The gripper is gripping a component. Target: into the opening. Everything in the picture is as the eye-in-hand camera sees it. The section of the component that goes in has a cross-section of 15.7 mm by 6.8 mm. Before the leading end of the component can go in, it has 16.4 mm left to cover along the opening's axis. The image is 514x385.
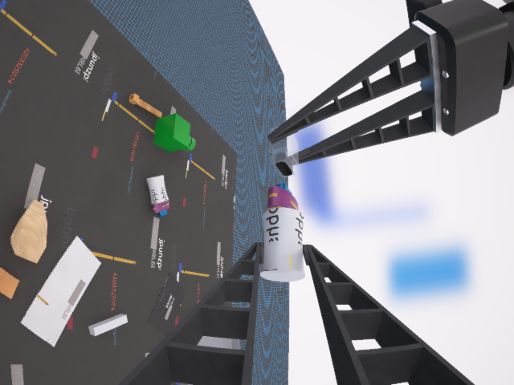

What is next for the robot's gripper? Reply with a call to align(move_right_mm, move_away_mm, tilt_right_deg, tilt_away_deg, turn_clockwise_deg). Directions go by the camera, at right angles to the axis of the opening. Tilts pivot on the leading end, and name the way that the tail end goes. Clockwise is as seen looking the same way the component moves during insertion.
align(0.1, 0.0, 0, 0, 0)
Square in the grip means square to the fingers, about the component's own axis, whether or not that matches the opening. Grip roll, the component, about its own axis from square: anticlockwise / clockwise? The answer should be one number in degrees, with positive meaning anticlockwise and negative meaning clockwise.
+28
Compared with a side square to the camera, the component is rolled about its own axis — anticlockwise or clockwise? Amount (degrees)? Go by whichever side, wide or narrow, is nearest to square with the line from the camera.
Anticlockwise, 23 deg
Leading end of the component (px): (284, 189)
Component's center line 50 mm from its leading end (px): (283, 265)
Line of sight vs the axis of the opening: 53 deg
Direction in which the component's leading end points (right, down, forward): [0.05, -0.84, 0.54]
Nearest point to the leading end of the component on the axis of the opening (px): (284, 189)
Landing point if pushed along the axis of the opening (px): (284, 169)
